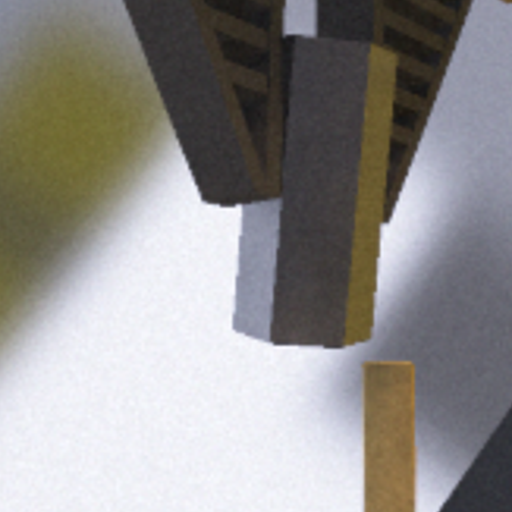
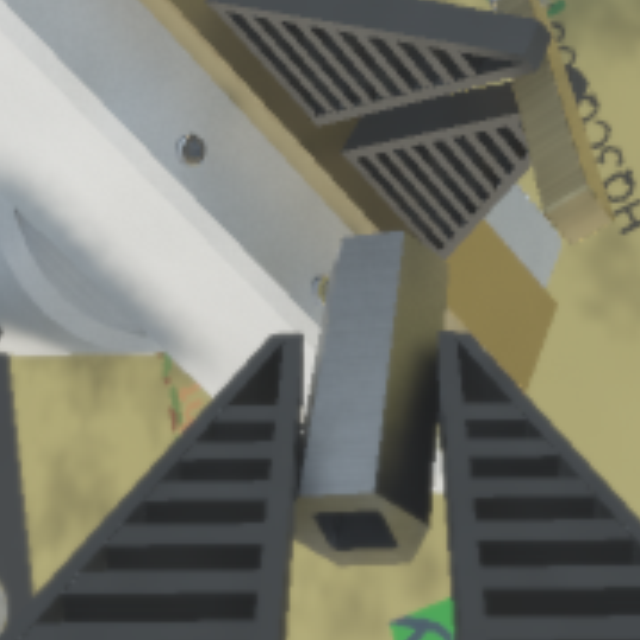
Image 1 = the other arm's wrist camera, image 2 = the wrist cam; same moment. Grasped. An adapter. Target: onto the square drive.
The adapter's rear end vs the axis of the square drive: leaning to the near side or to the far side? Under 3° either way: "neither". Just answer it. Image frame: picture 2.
far side

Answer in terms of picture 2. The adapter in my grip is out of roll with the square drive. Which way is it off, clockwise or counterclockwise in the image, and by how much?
Clockwise, by 21°.

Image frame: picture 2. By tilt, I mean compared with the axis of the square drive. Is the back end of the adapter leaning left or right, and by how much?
Left, 9°

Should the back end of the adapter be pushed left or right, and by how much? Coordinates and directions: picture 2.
Right, 9°

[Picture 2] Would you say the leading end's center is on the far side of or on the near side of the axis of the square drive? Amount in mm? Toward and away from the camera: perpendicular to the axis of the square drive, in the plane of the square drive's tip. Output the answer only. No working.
2.0 mm to the far side

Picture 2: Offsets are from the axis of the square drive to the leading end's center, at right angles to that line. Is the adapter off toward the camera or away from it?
away
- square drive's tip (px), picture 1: (387, 361)
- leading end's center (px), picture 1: (302, 336)
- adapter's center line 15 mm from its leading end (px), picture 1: (314, 192)
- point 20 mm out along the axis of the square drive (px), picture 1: (385, 204)
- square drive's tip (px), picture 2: (579, 217)
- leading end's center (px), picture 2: (388, 267)
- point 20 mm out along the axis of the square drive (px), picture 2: (615, 343)
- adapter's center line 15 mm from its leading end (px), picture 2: (374, 385)
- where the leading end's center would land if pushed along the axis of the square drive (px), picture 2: (388, 257)
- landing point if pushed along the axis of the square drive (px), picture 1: (302, 353)

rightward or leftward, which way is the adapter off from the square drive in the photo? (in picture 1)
leftward
